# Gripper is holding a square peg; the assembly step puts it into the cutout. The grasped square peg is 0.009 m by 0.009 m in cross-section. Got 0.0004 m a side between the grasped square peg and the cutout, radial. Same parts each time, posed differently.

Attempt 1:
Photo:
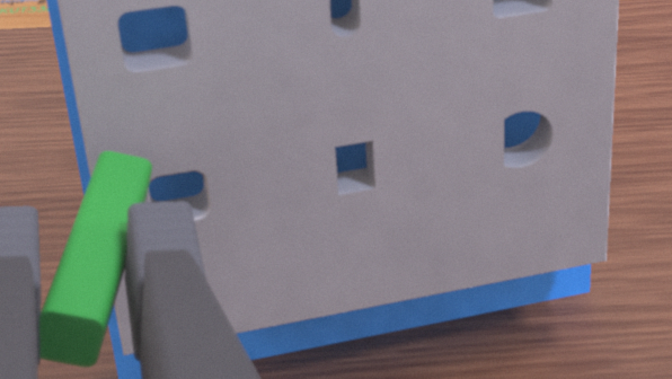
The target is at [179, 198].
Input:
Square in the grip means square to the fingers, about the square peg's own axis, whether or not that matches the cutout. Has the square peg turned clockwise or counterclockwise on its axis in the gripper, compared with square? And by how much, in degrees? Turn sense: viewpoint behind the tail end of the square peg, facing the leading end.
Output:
7 degrees clockwise

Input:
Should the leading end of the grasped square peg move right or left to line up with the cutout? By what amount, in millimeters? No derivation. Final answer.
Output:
8.8 mm right
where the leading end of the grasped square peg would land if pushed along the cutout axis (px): [120, 156]

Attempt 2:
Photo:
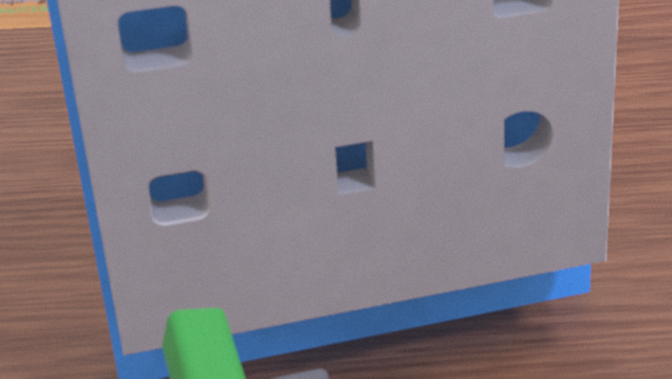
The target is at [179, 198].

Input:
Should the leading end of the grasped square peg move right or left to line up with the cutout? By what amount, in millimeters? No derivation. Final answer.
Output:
1.7 mm right
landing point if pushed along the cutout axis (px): [169, 201]

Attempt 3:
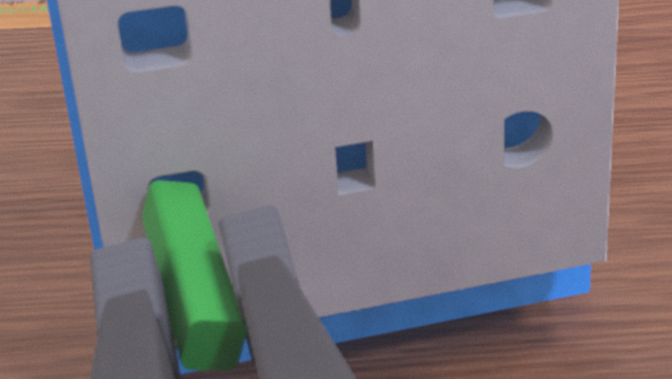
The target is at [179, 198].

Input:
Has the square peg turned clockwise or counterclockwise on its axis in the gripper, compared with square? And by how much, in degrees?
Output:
24 degrees clockwise

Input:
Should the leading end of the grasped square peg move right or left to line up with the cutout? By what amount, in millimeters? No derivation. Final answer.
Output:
1.6 mm right
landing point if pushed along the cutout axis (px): [169, 199]

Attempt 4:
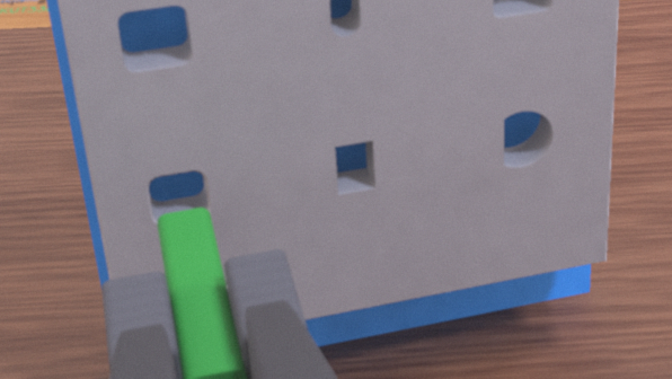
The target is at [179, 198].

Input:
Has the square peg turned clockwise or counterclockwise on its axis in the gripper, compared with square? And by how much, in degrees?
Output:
0 degrees

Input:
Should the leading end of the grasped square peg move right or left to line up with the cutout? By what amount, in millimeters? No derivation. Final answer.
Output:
0.0 mm
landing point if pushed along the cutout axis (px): [179, 198]

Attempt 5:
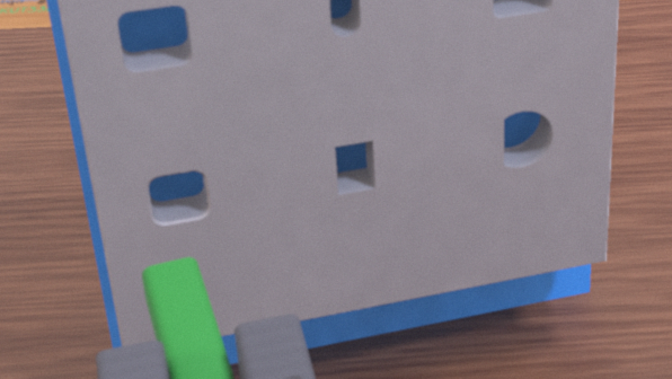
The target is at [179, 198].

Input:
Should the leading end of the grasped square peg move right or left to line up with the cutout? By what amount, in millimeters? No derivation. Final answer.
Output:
3.7 mm right
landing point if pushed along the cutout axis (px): [158, 200]

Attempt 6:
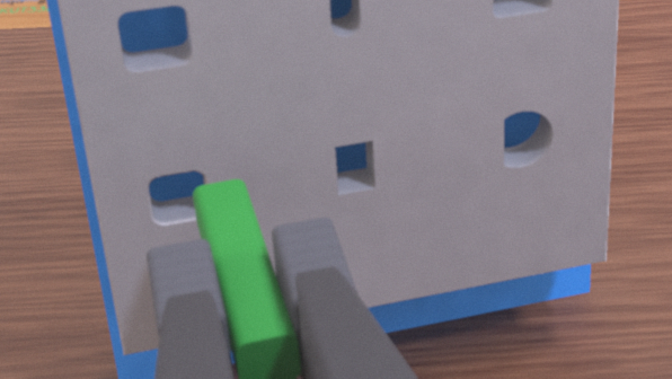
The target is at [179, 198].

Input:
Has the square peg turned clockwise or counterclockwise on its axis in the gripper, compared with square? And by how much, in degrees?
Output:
0 degrees

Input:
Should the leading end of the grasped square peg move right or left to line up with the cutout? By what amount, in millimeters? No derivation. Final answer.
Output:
6.8 mm left
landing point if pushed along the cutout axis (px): [213, 171]

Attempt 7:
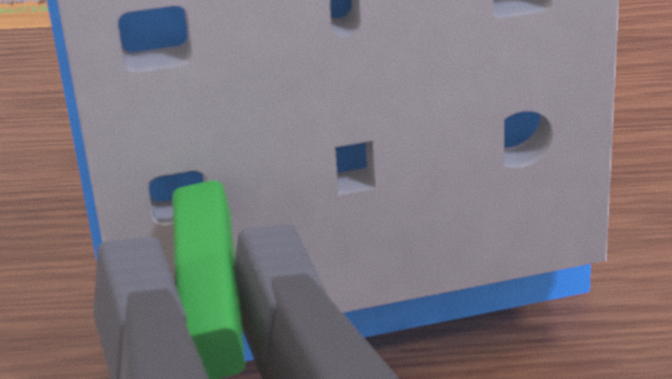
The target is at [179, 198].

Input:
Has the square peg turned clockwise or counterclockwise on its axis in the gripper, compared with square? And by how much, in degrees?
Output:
17 degrees counterclockwise

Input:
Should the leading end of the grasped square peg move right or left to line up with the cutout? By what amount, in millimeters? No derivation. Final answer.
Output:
3.6 mm left
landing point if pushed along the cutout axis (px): [199, 195]

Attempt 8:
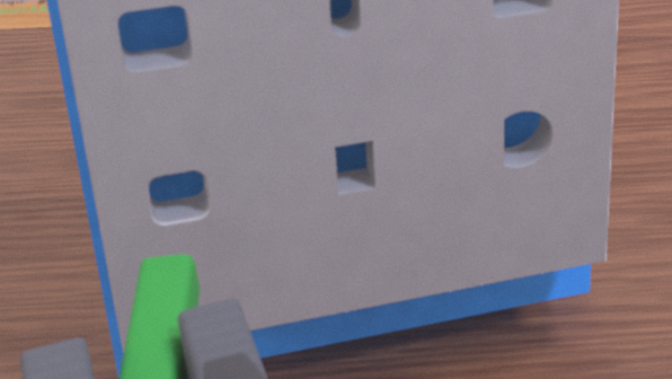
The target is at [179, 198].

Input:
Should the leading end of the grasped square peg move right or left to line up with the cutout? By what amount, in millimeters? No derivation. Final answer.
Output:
3.8 mm right
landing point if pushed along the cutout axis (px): [160, 218]
